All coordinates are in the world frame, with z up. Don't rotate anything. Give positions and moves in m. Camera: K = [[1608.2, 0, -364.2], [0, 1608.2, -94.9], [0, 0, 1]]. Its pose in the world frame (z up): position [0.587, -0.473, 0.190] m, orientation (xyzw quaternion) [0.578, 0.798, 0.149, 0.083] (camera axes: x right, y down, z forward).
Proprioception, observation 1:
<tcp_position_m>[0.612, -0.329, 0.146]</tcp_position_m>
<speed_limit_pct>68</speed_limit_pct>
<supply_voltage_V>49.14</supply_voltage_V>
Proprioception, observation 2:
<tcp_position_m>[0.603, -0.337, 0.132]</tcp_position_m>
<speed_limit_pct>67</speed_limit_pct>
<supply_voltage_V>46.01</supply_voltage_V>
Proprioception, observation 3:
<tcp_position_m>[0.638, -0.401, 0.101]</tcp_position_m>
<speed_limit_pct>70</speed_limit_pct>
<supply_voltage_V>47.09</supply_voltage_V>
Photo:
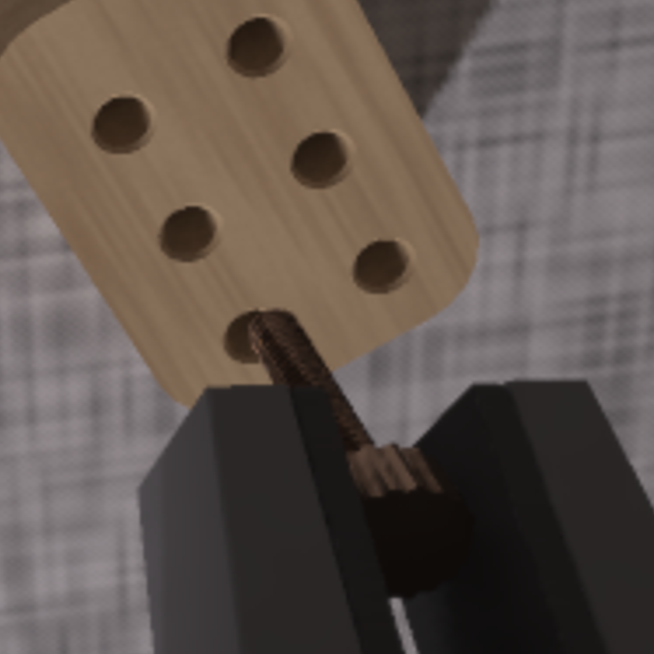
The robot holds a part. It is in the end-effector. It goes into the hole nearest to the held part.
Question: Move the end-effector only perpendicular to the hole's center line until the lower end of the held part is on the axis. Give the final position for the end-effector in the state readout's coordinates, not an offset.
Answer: [0.638, -0.401, 0.101]
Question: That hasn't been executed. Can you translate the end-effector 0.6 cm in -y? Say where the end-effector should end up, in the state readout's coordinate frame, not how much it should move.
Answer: [0.638, -0.407, 0.101]
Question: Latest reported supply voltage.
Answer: 47.09 V
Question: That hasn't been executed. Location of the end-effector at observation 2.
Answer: [0.603, -0.337, 0.132]
